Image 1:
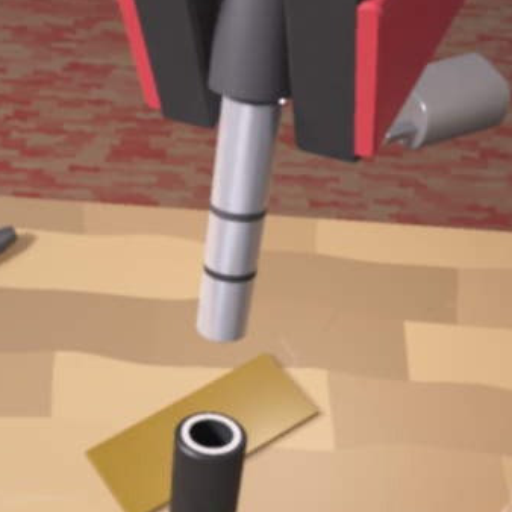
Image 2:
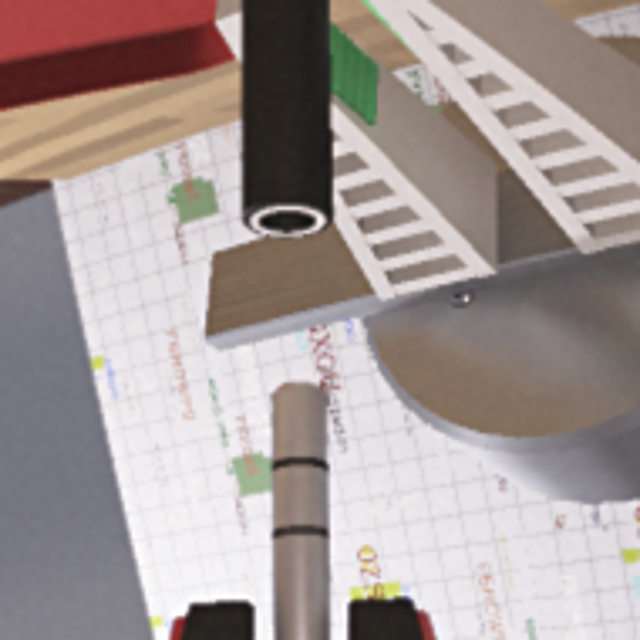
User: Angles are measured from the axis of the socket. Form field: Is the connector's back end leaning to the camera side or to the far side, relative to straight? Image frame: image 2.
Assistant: The back end leans 3.8° to the camera side.
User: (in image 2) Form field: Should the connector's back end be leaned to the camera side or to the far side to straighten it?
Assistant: The back end should be leaned 3.8° to the far side.
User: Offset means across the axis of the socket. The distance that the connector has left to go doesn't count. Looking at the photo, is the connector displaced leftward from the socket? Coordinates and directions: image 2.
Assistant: No
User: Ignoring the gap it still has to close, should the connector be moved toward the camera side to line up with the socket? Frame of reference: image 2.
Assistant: Yes
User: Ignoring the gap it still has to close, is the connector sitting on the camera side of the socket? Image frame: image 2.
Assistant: No
